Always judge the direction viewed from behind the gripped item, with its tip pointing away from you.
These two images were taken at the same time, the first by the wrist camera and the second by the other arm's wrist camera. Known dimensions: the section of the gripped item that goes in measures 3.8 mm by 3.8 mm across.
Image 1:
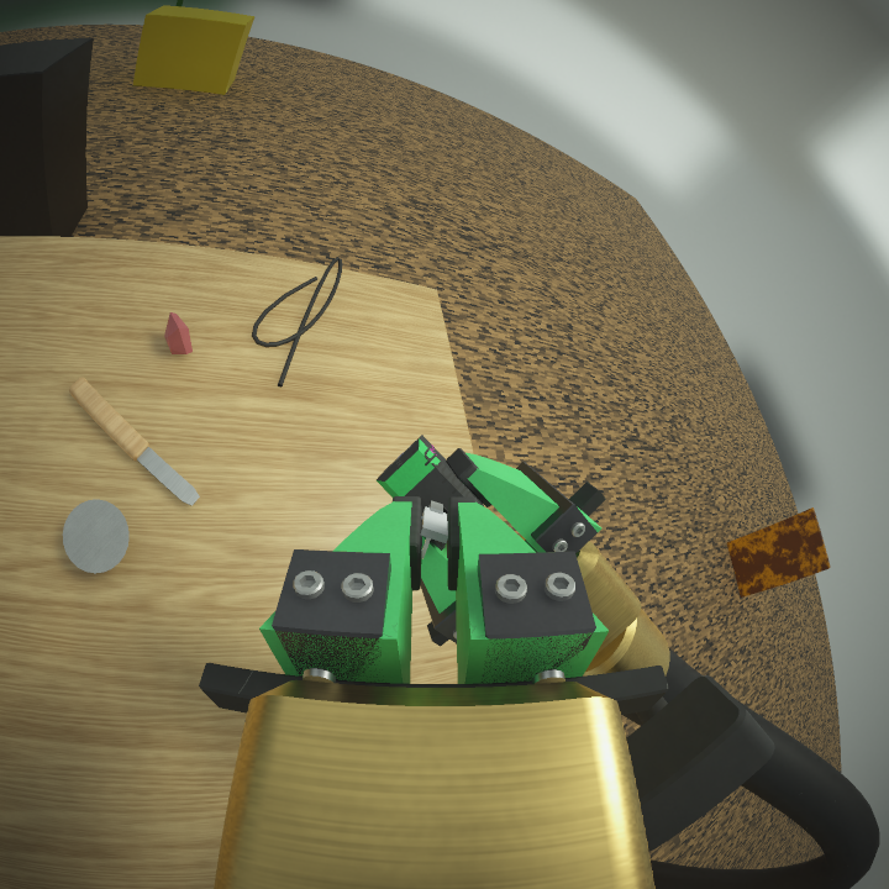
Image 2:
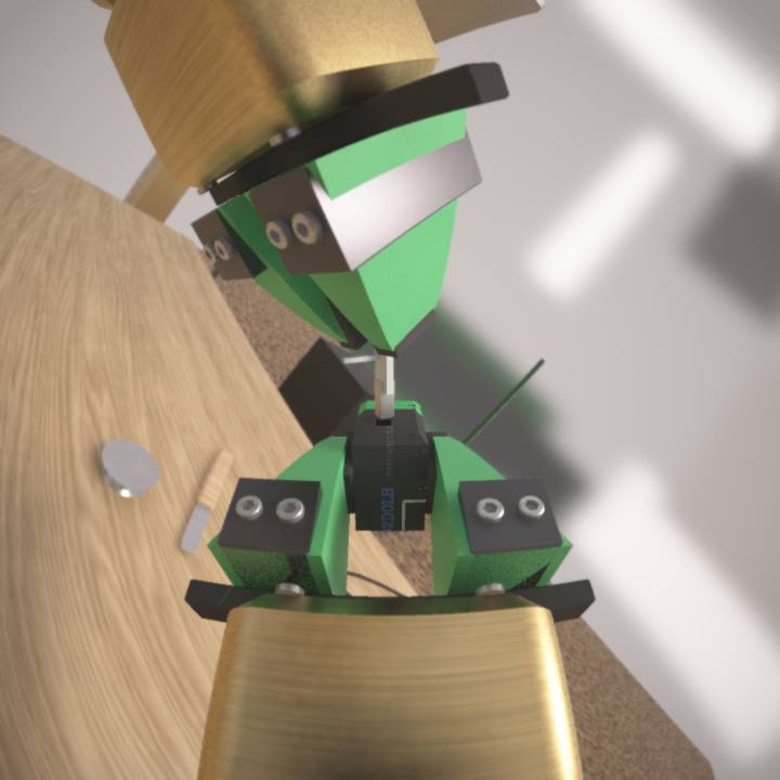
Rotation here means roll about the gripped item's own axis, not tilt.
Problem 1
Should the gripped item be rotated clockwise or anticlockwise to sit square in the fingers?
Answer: Anticlockwise

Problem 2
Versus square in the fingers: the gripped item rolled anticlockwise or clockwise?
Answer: Clockwise
